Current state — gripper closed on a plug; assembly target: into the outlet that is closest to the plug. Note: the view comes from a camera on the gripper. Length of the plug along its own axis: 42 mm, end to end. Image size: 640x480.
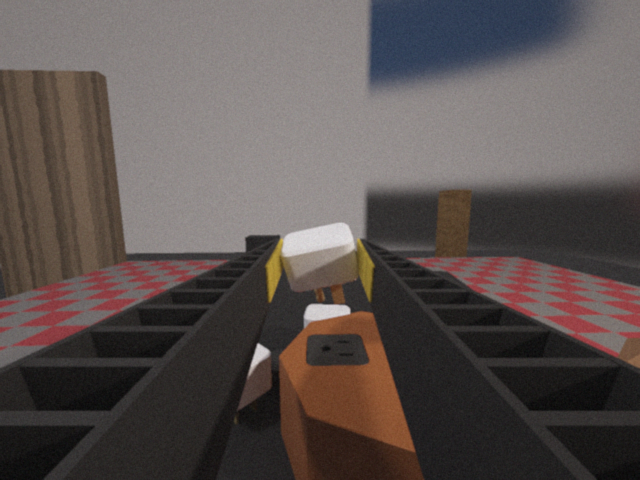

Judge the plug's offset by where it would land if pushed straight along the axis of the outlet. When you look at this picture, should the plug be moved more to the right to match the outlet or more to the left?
right
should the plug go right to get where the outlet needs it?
yes
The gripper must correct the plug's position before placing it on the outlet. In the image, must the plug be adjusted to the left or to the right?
To the right
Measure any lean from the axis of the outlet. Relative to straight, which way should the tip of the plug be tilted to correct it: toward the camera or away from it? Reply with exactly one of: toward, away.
toward
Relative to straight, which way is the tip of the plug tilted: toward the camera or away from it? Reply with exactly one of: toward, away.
away
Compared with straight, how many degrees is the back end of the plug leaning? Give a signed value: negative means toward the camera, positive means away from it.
-16.9°
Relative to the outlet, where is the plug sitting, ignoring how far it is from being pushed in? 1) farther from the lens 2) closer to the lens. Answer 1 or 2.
1
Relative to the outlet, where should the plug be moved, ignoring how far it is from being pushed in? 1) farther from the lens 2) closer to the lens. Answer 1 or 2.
2
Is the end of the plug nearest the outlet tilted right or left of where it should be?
right
